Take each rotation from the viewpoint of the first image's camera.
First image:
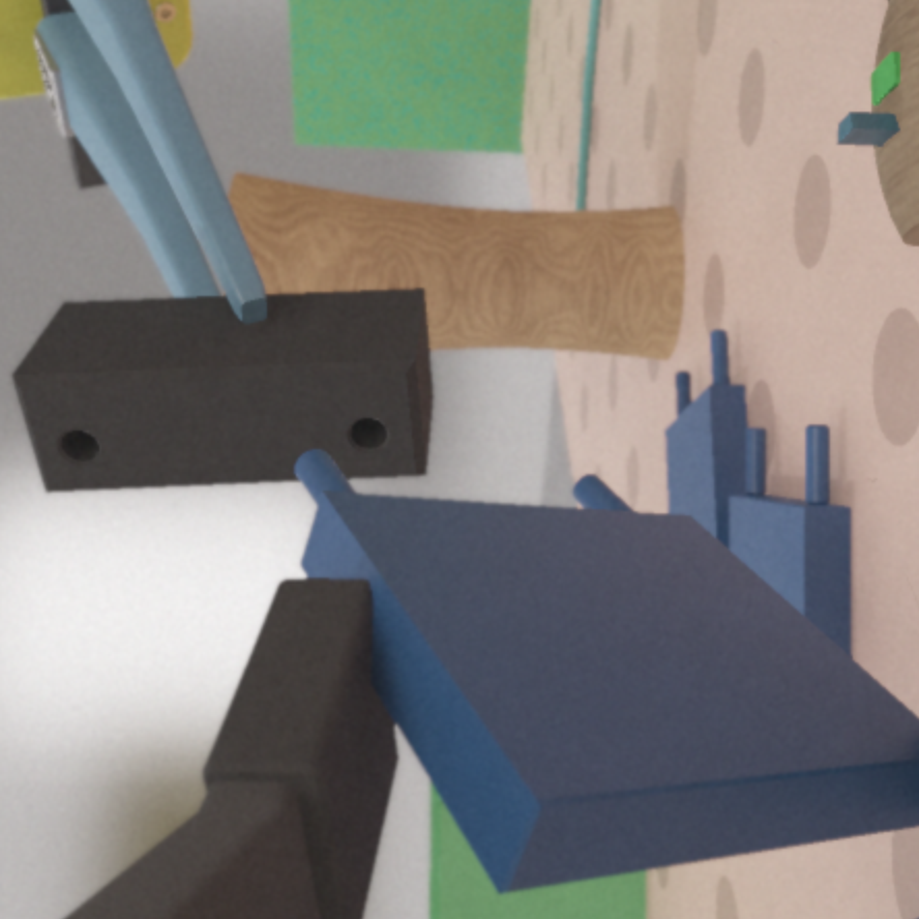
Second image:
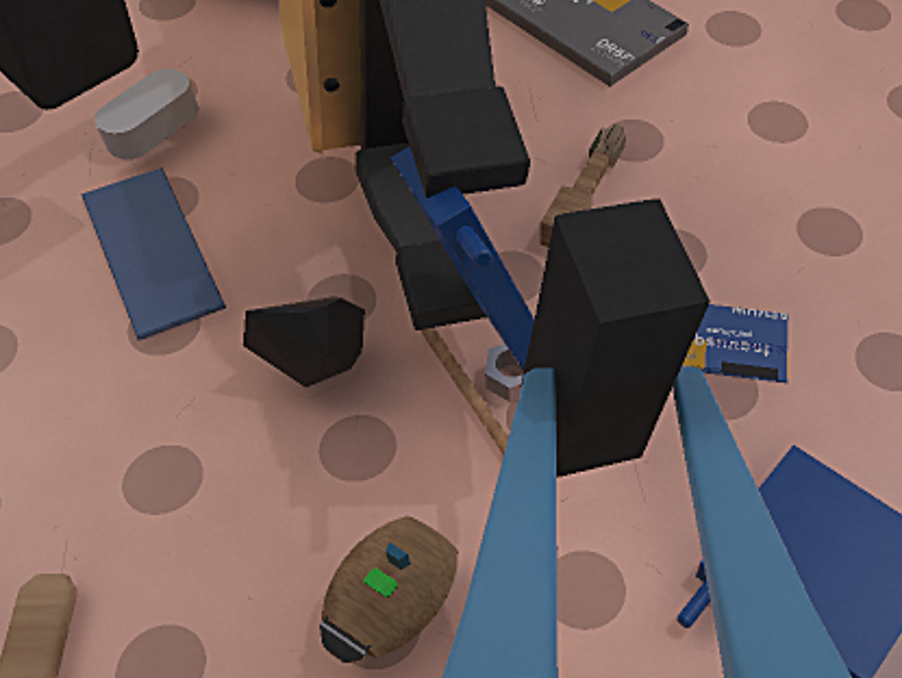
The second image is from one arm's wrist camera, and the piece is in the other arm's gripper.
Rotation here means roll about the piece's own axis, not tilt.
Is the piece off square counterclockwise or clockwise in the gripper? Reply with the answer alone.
clockwise
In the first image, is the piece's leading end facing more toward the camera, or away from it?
away
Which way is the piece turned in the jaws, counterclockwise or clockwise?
clockwise
